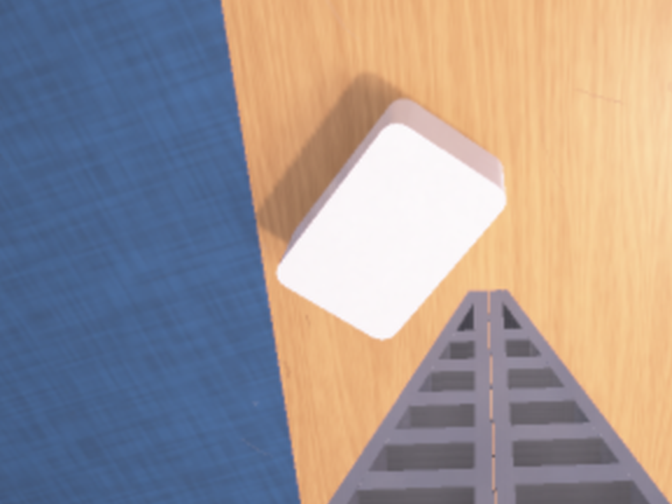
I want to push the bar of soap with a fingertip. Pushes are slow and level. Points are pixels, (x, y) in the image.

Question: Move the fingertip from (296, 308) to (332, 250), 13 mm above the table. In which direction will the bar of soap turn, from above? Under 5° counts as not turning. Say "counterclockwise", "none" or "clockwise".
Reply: clockwise
